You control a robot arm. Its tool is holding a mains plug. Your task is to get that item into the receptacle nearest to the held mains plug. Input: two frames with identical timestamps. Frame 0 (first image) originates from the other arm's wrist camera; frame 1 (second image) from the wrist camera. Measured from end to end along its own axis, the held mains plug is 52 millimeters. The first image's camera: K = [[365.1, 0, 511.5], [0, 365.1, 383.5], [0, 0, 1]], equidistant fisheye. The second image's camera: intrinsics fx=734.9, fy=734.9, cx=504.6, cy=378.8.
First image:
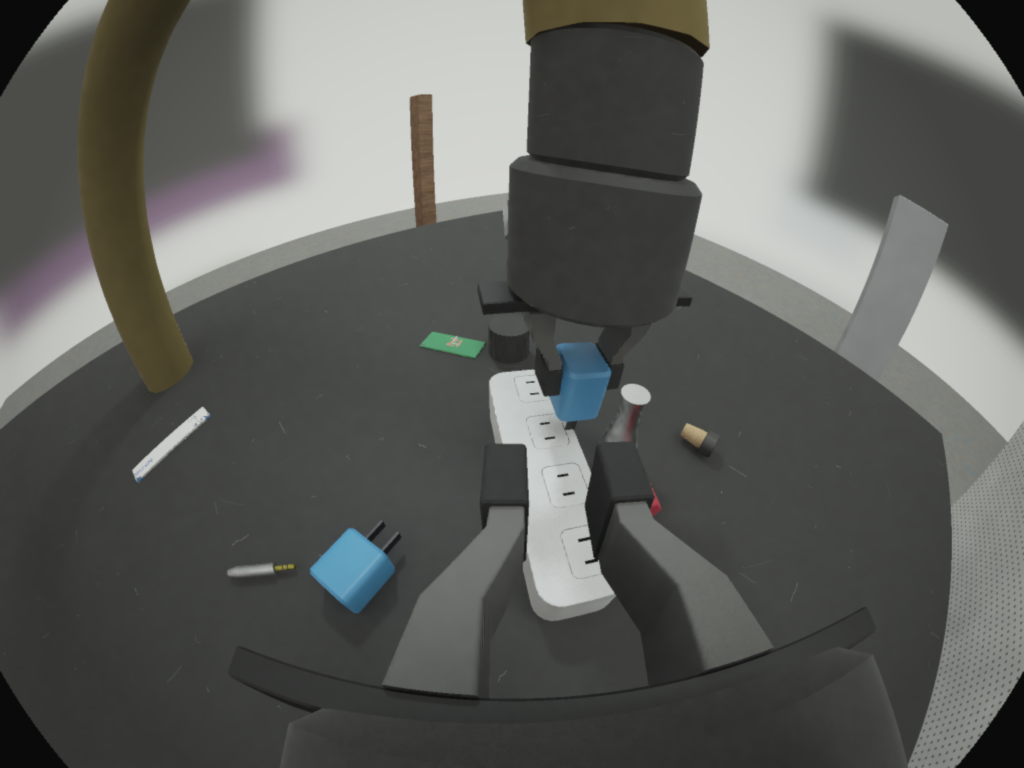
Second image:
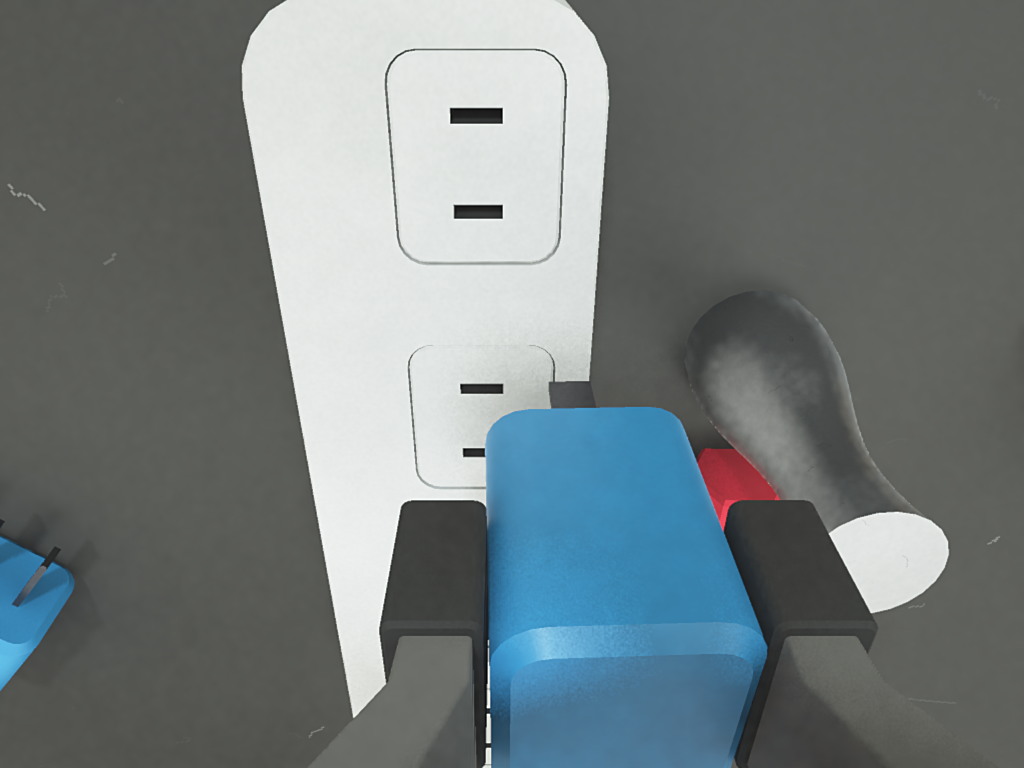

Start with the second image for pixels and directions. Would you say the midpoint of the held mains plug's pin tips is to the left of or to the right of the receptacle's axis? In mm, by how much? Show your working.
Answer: Tip at (566, 417), receptacle at (482, 421)
Gap along the axis ≈ 2.8 mm
Pushed straight in, it lands at (565, 407)
Its miss has a component of 83.7 px to the right
Scale that way ≈ 6.19 px/mm
Offset = 83.7 / 6.19 = 13.5 mm
So: 13.5 mm right

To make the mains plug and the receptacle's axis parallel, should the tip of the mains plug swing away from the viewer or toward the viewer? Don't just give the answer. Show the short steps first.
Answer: Tip at (566, 417)
50 mm back along its center line: (618, 715)
If it were straight, that would be at (602, 703)
The difference has a component of 13.6 px away from the viewer
At about 6.12 px/mm, that's 13.6 / 6.12 = 2.2 mm
Its tail end leans asin(2.2 / 50) = 3° that way, so its tip points toward the viewer
So: away

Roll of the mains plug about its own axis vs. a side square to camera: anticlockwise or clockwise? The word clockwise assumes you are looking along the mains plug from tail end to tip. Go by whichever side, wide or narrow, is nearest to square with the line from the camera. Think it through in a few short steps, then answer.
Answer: Across its tip, its midline runs from (547, 417) to (586, 416)
Square to the camera, that would run from (547, 420) to (586, 413)
So it's rolled about 11° clockwise
So: clockwise

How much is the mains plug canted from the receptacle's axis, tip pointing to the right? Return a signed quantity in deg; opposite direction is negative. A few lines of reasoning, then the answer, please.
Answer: Tip at (566, 417)
50 mm back along its center line: (618, 715)
If it were straight, that would be at (602, 703)
The difference has a component of 16.4 px to the right
At about 9.99 px/mm, that's 16.4 / 9.99 = 1.6 mm
Its tail end leans asin(1.6 / 50) = 2° that way, so its tip points to the left
So: -2

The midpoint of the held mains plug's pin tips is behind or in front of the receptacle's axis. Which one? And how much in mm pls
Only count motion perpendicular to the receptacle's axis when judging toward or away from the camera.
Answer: 2.2 mm in front
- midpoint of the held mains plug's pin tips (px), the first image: (566, 421)
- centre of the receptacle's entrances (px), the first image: (547, 430)
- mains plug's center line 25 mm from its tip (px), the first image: (574, 393)
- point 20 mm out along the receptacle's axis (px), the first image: (550, 407)
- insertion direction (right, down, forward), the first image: [-0.03, 0.76, 0.65]
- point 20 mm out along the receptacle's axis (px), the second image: (478, 504)
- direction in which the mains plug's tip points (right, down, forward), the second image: [-0.03, -0.56, 0.83]
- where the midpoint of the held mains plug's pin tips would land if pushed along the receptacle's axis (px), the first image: (566, 424)

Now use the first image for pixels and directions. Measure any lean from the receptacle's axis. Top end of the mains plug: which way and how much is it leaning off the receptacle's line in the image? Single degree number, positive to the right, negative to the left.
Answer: 3°
